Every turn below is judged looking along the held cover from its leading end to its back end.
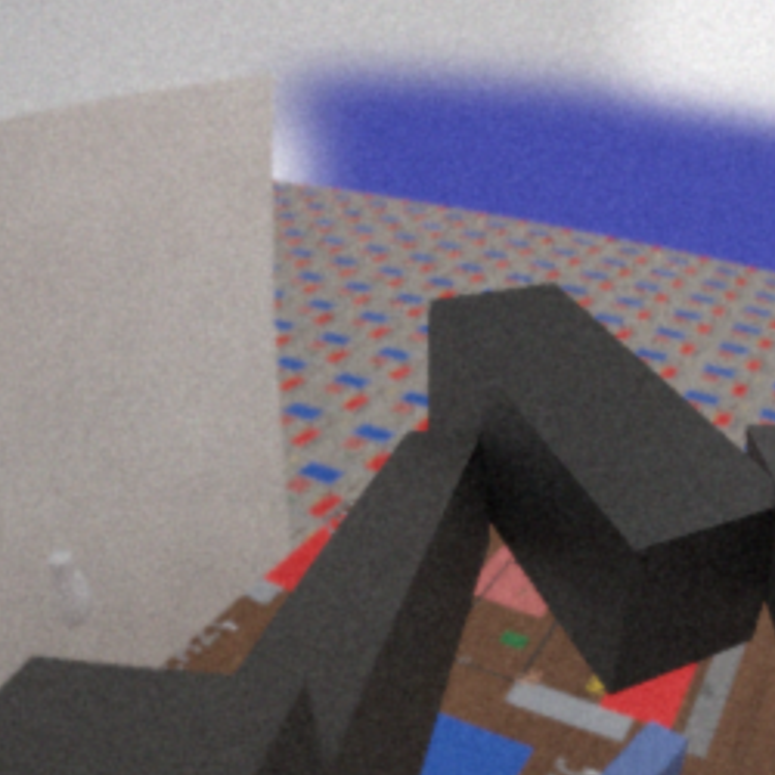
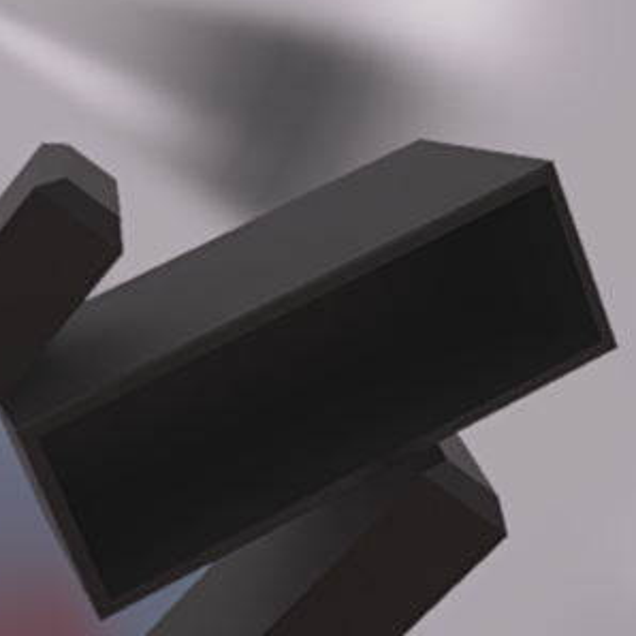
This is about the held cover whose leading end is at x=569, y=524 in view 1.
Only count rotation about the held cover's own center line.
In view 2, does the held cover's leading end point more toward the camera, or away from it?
toward

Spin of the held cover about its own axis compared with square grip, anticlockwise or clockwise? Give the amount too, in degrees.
clockwise, 30°

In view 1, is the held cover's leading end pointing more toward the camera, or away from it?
away
